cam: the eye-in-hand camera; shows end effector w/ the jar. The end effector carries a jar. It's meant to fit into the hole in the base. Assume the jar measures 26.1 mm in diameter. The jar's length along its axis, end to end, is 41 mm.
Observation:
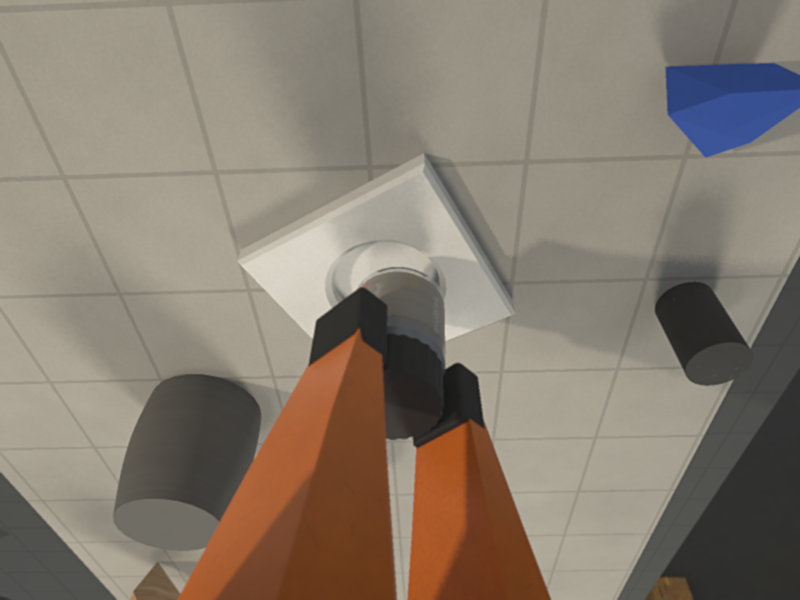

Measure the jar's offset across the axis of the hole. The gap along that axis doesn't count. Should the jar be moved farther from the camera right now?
Yes

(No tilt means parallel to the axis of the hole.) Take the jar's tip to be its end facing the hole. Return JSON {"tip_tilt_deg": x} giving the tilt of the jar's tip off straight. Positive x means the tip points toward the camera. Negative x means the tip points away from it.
{"tip_tilt_deg": -2.9}

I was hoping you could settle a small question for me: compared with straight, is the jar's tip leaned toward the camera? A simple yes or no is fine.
No

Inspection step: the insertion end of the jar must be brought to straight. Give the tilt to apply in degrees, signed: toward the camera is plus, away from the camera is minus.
2.9°

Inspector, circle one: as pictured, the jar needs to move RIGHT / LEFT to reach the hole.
Left

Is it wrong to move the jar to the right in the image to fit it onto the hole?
Yes

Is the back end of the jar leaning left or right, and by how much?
Left, 2.9°
